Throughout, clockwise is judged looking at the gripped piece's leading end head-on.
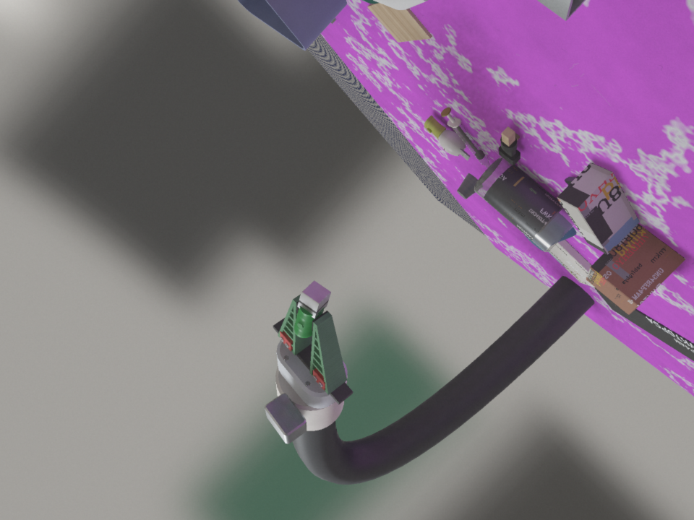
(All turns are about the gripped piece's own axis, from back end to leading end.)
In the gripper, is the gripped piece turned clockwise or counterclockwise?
counterclockwise
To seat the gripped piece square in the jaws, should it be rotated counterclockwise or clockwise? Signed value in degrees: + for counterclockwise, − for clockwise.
-14.5
